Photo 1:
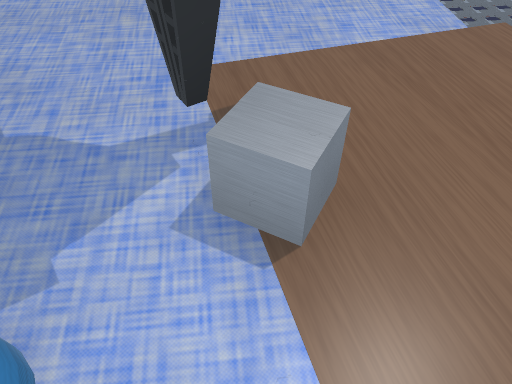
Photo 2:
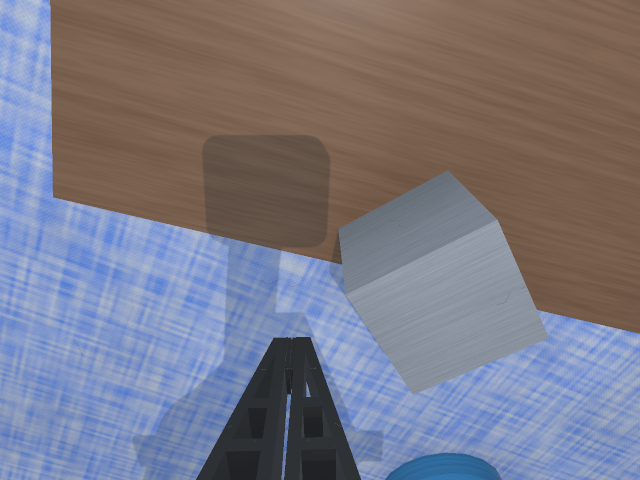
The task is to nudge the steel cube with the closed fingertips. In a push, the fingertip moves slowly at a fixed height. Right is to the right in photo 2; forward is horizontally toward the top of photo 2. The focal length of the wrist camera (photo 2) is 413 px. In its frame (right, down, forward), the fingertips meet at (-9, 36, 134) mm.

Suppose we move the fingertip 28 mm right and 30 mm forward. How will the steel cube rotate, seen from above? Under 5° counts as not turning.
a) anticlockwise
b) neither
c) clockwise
c

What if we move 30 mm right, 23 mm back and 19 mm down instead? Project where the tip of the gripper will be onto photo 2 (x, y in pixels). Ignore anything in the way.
(372, 364)

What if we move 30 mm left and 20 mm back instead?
(206, 395)
